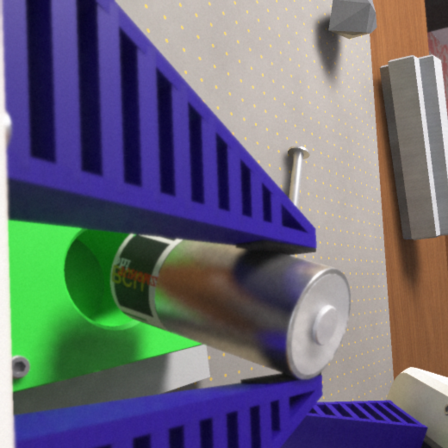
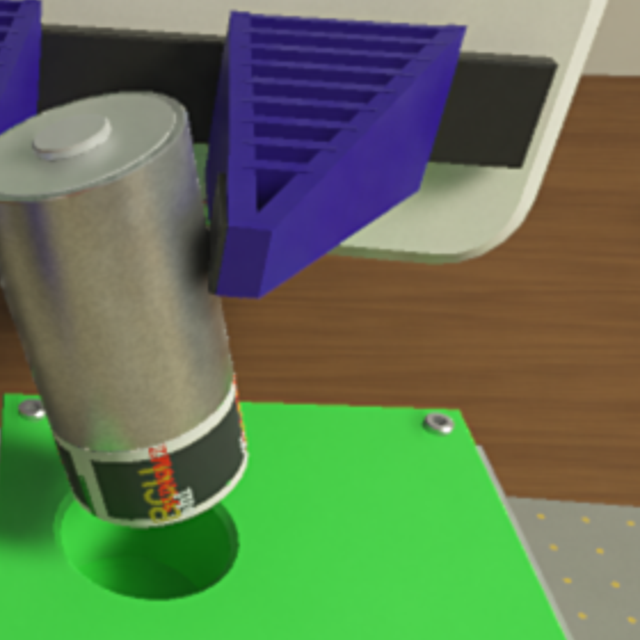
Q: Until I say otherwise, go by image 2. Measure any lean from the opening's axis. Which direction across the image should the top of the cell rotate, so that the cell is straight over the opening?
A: Right
